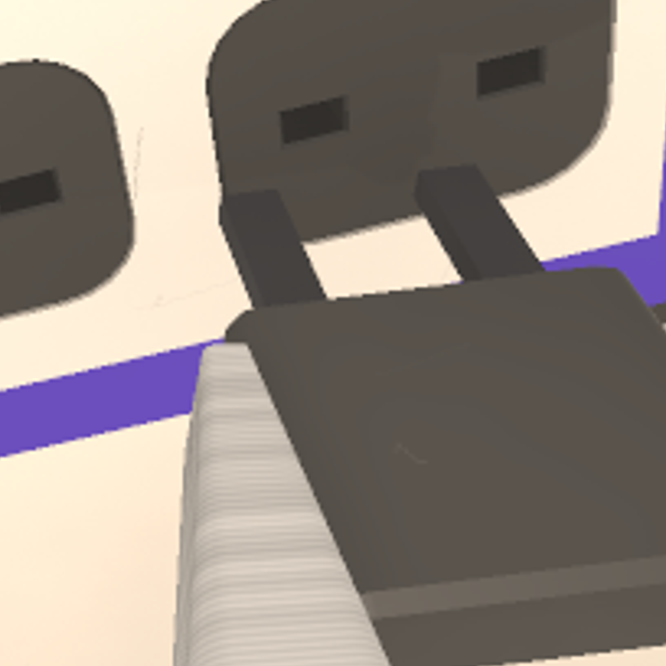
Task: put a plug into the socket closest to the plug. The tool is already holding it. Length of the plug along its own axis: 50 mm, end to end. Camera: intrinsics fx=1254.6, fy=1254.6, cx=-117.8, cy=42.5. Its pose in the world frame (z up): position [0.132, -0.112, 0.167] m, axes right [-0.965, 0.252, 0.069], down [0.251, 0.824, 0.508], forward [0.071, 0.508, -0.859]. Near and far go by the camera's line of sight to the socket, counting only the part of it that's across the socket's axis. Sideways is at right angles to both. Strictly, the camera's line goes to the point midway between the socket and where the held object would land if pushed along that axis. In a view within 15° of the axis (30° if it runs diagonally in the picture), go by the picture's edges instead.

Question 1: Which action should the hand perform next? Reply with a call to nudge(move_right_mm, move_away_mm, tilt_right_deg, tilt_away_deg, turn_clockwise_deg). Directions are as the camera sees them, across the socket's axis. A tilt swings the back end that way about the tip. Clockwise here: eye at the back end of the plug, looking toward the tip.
nudge(11.6, -2.2, 4, -5, -8)
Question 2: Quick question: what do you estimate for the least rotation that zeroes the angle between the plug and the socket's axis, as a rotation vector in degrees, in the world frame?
[6, -1, 0]
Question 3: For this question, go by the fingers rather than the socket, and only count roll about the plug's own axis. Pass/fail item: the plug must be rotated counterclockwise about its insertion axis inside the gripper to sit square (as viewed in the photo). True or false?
False
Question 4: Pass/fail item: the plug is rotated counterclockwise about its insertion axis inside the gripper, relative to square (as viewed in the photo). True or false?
True
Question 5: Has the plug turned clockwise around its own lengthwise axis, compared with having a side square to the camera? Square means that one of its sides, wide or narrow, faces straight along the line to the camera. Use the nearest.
Yes
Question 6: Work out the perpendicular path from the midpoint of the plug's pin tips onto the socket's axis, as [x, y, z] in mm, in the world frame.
[-9.8, -6.6, 0.0]
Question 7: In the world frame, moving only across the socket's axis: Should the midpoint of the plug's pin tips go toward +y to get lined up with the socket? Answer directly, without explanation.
No
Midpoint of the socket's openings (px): (412, 98)
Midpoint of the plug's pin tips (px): (343, 189)
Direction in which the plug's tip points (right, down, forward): [-0.07, -0.60, 0.80]
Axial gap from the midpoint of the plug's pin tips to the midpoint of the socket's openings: 4 mm
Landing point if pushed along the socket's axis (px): (329, 166)
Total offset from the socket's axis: 12 mm
